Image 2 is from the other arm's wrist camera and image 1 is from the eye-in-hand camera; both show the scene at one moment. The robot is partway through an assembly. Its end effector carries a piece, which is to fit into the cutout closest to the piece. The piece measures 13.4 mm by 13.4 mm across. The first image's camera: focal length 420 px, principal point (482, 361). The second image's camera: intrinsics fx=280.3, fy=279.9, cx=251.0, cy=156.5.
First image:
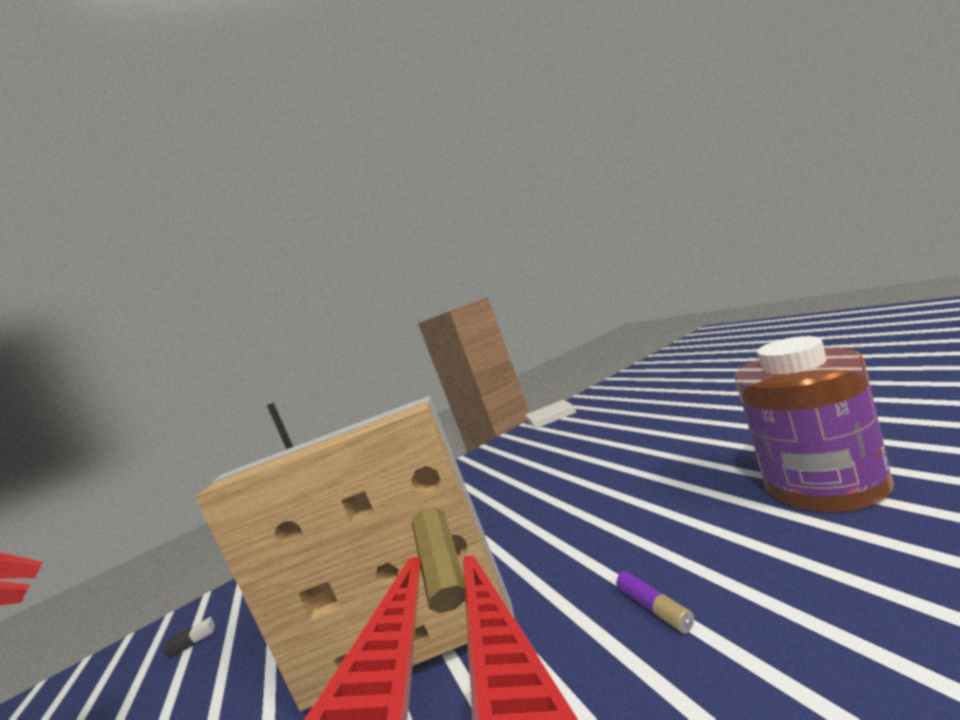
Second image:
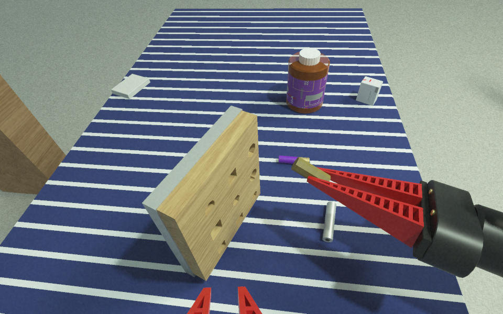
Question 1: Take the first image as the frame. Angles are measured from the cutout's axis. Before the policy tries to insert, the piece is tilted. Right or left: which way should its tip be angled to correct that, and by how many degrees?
Right, 14.9 degrees
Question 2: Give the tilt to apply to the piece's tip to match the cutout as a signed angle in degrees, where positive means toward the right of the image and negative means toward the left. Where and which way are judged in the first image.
+14.9°
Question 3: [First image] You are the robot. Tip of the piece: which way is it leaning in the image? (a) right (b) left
b
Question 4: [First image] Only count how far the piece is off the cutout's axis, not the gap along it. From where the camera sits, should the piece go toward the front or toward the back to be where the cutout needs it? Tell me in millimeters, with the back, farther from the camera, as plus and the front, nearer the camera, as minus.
+2 mm
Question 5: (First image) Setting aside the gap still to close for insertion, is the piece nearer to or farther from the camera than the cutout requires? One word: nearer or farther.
nearer
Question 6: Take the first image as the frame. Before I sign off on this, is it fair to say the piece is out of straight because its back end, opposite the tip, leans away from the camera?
Yes
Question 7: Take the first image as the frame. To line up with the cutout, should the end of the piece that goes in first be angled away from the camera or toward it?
away
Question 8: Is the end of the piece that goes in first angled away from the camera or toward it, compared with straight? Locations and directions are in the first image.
toward
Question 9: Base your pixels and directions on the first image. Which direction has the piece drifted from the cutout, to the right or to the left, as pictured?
It has drifted to the right.
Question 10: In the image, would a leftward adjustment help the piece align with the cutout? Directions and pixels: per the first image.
Yes
